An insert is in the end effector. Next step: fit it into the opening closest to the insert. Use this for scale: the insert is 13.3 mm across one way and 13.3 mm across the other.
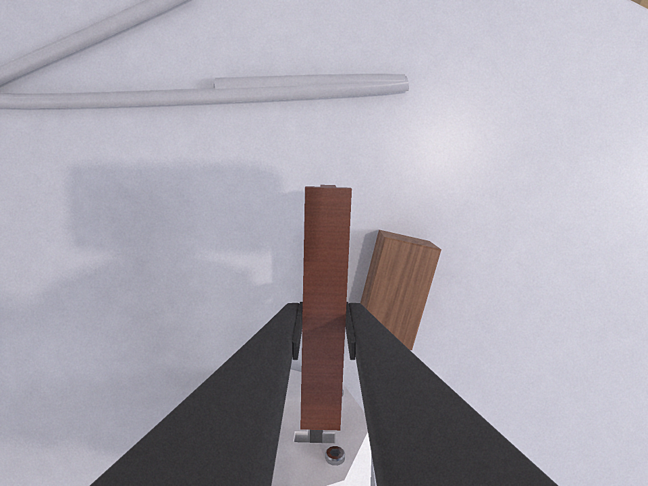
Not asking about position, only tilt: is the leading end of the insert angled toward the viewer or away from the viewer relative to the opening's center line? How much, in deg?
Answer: away, 2 deg
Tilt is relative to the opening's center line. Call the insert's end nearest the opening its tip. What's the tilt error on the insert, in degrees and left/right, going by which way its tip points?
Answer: 2° left
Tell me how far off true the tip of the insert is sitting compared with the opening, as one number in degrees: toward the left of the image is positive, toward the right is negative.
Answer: 2°
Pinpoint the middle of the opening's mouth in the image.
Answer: [315, 428]
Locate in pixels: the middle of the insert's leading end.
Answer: [320, 416]
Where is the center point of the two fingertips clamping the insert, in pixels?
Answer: [324, 308]
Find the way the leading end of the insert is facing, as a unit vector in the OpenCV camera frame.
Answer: [-0.03, 0.97, 0.22]
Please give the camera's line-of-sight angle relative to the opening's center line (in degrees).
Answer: 52 deg
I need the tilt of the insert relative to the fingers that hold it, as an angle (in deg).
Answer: 88 deg
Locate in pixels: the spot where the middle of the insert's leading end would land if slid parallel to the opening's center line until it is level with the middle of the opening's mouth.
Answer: [320, 429]
